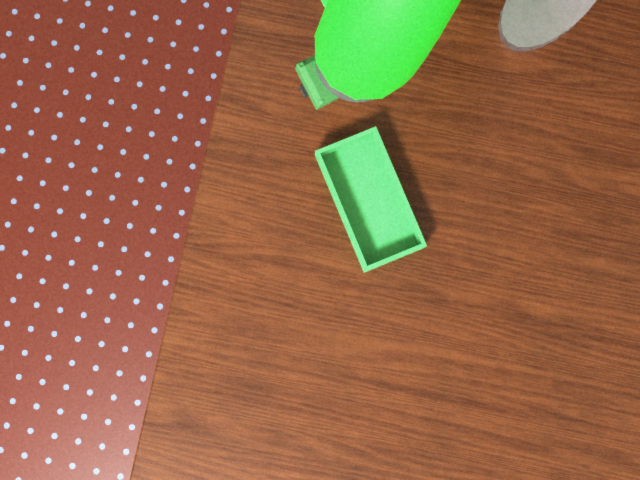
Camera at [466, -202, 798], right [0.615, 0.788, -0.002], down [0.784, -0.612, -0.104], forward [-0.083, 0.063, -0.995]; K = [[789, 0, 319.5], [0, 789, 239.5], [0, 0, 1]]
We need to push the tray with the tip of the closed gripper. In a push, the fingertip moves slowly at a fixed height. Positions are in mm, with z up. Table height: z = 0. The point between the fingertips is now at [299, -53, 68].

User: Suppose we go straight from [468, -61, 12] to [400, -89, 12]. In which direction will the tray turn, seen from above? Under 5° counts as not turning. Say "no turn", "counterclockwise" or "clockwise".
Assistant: clockwise
